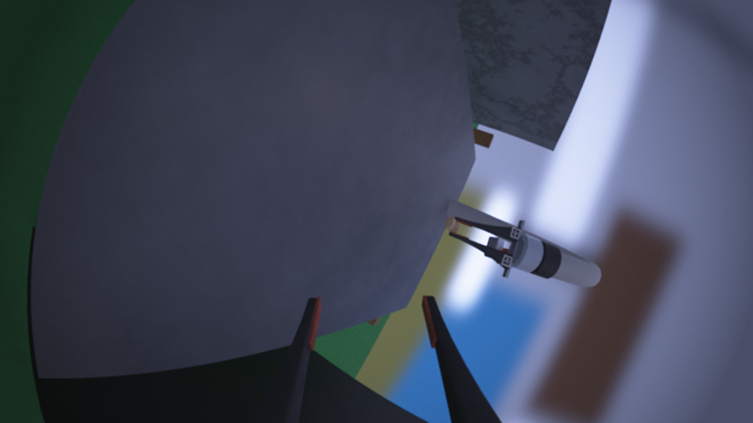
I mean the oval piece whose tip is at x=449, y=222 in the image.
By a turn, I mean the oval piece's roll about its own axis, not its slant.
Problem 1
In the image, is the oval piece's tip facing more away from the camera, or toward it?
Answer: Toward

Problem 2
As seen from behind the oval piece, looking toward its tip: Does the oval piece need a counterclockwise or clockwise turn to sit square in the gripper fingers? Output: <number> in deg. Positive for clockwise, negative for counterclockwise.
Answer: 13
